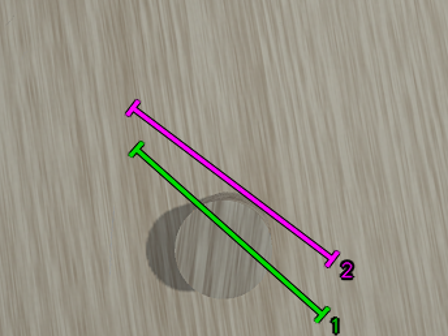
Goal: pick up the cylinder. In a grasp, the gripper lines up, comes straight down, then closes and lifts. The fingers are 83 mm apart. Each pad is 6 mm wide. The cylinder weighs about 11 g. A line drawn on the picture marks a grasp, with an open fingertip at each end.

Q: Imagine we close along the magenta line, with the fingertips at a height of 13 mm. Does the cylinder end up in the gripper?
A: No
